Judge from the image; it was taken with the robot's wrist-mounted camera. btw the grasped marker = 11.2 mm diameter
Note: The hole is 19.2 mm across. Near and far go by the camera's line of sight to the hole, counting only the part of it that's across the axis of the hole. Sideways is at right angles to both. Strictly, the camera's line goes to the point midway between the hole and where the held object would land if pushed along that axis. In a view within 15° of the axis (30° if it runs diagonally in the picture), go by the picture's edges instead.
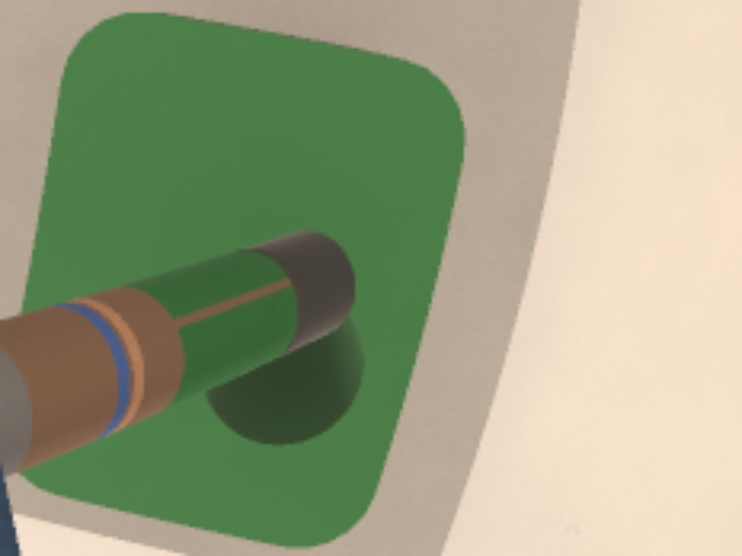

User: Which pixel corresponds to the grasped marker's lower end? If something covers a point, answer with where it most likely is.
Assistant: [313, 282]
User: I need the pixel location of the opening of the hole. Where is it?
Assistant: [282, 366]
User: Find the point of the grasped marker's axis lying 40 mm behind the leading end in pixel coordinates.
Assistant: [78, 371]
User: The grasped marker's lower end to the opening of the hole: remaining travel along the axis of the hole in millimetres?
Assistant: 6.4 mm
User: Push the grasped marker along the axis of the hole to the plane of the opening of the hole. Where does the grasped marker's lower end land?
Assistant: [308, 268]
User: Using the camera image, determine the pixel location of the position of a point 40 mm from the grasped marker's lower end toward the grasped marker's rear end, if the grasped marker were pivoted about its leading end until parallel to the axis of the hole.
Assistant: [356, 411]
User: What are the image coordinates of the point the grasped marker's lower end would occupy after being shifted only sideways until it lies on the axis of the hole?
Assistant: [285, 384]
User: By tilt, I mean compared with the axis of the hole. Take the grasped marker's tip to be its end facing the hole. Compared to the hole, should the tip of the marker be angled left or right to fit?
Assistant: Left.
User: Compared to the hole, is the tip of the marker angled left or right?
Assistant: Right.
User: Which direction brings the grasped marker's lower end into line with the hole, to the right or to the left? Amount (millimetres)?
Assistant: left, 5.6 mm
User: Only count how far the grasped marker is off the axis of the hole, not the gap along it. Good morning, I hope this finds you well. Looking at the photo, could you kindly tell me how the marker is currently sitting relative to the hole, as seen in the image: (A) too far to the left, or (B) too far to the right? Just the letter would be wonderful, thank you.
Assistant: B
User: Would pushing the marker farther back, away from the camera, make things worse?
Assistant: No
